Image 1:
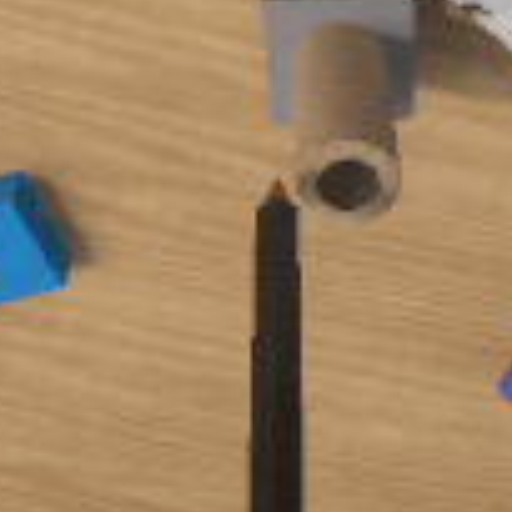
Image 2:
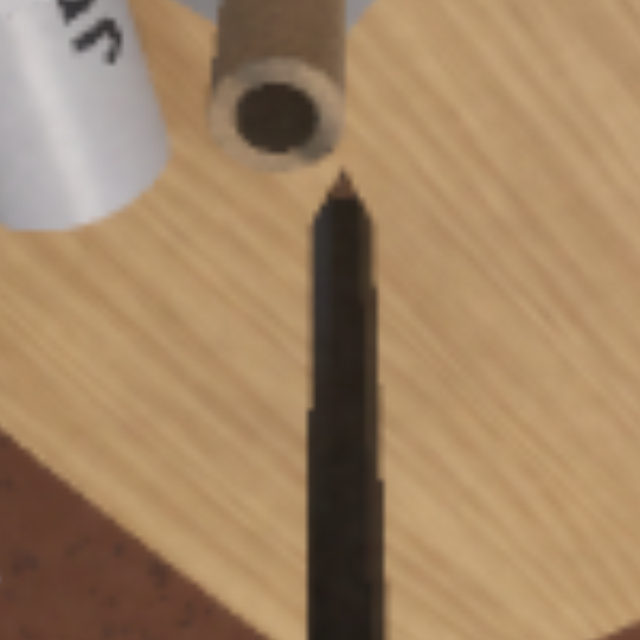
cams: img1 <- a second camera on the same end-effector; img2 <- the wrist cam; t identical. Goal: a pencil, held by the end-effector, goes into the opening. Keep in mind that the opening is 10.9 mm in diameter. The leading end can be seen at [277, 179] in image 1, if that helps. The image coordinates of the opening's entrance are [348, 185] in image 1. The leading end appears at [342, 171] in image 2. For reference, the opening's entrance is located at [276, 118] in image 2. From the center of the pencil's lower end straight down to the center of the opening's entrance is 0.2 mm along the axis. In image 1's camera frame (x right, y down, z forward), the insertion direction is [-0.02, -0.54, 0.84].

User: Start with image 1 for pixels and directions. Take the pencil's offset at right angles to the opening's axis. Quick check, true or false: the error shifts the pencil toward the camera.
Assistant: True
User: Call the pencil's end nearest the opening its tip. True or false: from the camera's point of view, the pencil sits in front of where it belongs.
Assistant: True
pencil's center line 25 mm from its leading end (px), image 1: [277, 280]
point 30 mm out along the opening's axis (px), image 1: [357, 308]
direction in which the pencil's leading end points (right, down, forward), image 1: [-0.02, -0.54, 0.84]
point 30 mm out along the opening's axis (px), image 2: [267, 272]
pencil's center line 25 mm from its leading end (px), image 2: [343, 299]
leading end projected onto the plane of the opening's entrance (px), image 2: [342, 171]
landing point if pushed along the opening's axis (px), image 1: [277, 179]
